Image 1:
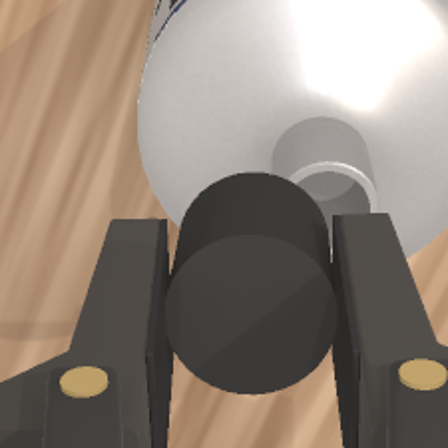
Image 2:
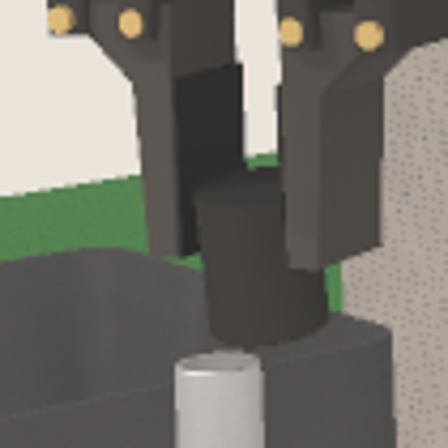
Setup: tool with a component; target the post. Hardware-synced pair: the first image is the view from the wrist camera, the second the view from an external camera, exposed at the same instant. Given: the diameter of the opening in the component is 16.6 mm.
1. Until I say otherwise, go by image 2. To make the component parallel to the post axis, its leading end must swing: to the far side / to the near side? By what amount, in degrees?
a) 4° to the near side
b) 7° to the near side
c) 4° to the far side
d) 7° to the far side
b

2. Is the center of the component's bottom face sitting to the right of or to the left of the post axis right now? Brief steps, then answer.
Leading end at [269, 324], post at [217, 362]
Gap along the axis ≈ 7.1 mm
Pushed straight on, it lands at [271, 365]
Its miss has a component of 53.9 px right
Scale that way ≈ 5.95 px/mm
Offset = 53.9 / 5.95 = 9.1 mm
So: right

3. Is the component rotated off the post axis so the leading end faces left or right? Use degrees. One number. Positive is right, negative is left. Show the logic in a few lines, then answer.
Leading end at [269, 324]
20 mm back along its center line: [258, 215]
If it were straight, that would be at [265, 210]
The difference has a component of 7.6 px left
At about 6.0 px/mm, that's 7.6 / 6.0 = 1.3 mm
Its back end leans asin(1.3 / 20) = 4° that way, so its leading end points right
So: 4

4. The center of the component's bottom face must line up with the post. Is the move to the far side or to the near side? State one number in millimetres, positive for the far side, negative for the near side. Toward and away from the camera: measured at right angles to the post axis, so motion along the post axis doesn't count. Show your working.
Image 2: leading end at [269, 324], post at [217, 362]
Image 1: leading end at [253, 243], post at [327, 210]
Let g be the gap along the axis, d the offset away from image 2's camera, and s the offset to the right in image 2
s ≈ 9.1 mm
In image 2 it looks 5.7 mm out along the axis: 0.97 g + 0.24 d = 5.7
In image 1 it looks 3.1 mm out along the axis: 0.45 g + 0.79 d + 0.43 s = 3.1
Solving: g = 7.1 mm, d = -5.1 mm
So: 5.1
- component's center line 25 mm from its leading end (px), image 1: [250, 315]
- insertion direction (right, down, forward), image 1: [0.00, -0.48, 0.88]
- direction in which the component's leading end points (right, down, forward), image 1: [0.02, -0.35, 0.94]
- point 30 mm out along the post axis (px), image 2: [210, 191]
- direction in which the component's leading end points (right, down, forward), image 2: [0.05, 0.97, 0.24]
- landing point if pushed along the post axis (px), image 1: [253, 220]
